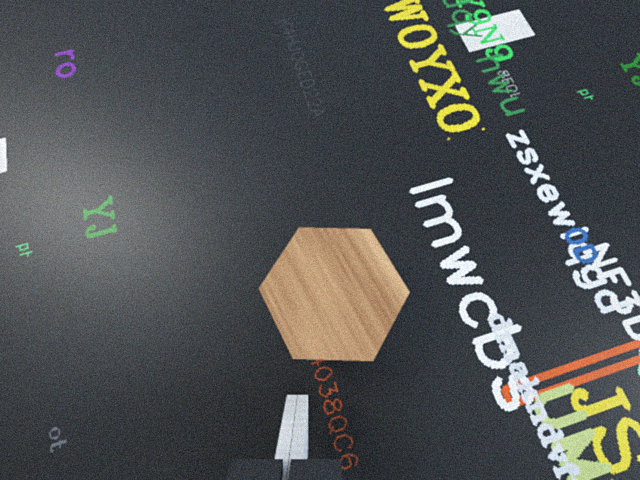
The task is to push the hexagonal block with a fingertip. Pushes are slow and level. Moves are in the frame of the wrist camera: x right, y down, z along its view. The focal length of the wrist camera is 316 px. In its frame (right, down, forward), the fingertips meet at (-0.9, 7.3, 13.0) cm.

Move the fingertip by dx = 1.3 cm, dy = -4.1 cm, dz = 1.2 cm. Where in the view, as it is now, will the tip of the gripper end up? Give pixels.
(327, 309)

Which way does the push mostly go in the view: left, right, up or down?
up

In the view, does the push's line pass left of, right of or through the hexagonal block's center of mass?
Through it

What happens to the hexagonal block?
It slides along with almost no turn.

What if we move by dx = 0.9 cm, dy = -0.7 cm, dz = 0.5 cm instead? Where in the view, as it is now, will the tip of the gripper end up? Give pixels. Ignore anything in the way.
(320, 394)
